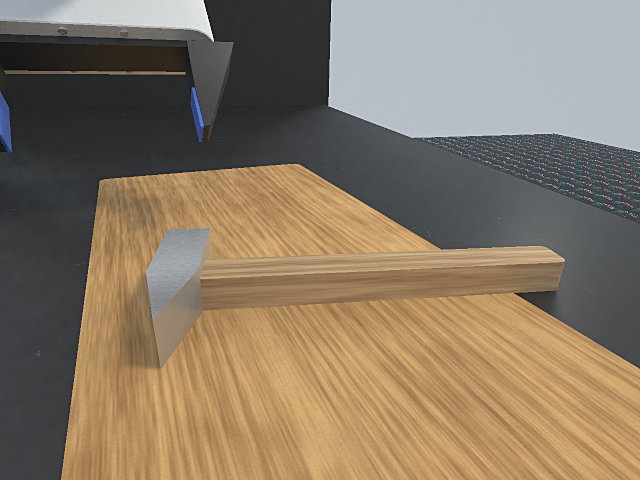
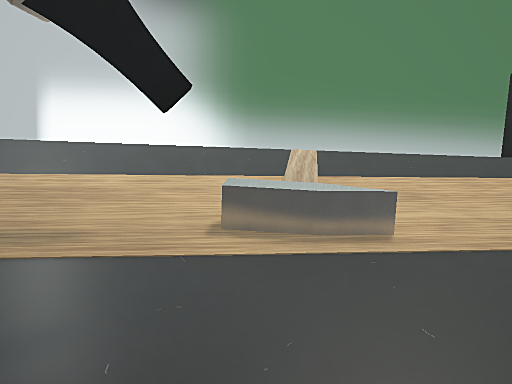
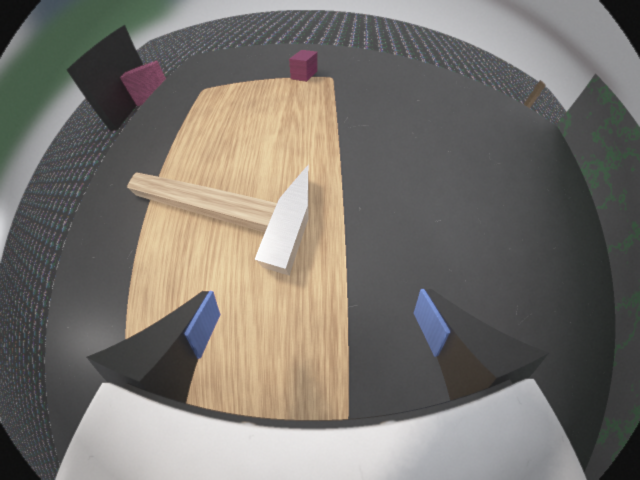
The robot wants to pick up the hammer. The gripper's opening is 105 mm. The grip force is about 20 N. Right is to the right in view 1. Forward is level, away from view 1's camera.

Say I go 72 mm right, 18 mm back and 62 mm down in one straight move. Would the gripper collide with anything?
No
